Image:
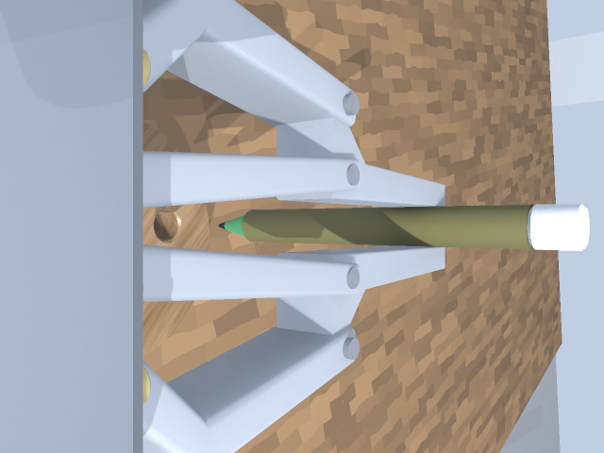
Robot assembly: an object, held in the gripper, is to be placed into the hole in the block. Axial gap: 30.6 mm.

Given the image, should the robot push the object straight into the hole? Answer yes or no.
Yes. It's lined up and straight, so push it straight in.

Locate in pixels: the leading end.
(219, 225)

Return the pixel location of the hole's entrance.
(167, 225)

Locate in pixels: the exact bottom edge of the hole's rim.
(167, 240)

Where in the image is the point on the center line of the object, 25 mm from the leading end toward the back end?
(268, 225)

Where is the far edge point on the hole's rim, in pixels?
(179, 225)

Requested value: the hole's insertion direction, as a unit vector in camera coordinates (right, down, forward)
[-0.80, 0.00, 0.60]

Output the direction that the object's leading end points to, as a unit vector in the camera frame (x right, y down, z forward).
[-0.81, 0.00, 0.59]

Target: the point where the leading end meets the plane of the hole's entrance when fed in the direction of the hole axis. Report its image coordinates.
(167, 225)

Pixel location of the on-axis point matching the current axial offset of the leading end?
(219, 225)
